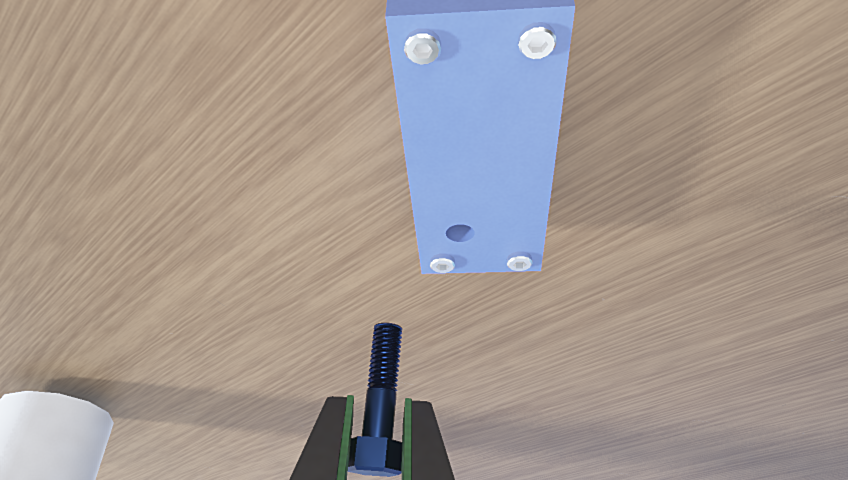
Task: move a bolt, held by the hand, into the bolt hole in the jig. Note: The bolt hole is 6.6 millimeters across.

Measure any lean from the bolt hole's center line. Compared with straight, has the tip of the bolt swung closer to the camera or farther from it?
closer
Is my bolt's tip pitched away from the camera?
No.
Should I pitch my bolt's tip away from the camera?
Yes.
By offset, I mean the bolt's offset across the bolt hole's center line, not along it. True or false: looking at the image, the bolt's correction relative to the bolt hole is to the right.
True
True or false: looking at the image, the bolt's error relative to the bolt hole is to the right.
False
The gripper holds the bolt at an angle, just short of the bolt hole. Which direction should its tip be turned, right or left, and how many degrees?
Left, 2.8 degrees
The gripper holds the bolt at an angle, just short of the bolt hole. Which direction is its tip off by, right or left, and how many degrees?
Right, 2.8 degrees
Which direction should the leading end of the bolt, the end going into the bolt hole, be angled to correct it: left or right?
left
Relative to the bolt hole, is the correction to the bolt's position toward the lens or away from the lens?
Away from the lens
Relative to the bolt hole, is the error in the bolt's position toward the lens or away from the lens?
Toward the lens
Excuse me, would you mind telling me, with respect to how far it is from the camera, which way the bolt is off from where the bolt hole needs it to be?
Too near the camera
